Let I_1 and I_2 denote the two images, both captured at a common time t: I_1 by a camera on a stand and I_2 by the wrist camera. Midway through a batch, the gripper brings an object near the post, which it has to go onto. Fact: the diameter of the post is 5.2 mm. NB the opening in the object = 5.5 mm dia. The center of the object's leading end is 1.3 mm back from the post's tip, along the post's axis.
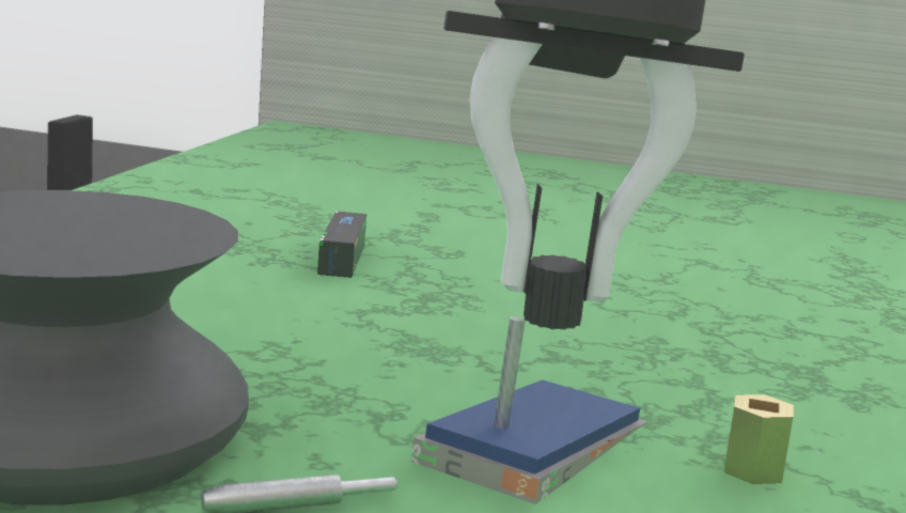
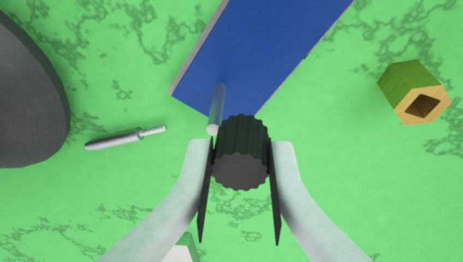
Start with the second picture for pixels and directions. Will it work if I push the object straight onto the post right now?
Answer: Not yet. Tilt the object's back end 3.0 deg right and 6.4 deg to the near side, pivoting on its leading end. Shift the object 11.0 mm left. Then guide it straight on.
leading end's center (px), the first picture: (552,319)
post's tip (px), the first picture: (517,319)
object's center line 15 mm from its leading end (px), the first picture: (557,275)
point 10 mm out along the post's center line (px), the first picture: (522,288)
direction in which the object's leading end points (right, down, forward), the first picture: [-0.08, 0.95, 0.29]
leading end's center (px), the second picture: (243,133)
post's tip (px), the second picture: (213,129)
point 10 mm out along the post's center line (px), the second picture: (210,146)
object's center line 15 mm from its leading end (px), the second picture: (239,164)
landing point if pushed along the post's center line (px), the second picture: (243,131)
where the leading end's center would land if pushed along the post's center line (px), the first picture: (551,323)
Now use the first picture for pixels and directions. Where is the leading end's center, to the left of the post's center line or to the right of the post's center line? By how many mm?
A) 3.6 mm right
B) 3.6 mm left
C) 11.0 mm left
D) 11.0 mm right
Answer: D
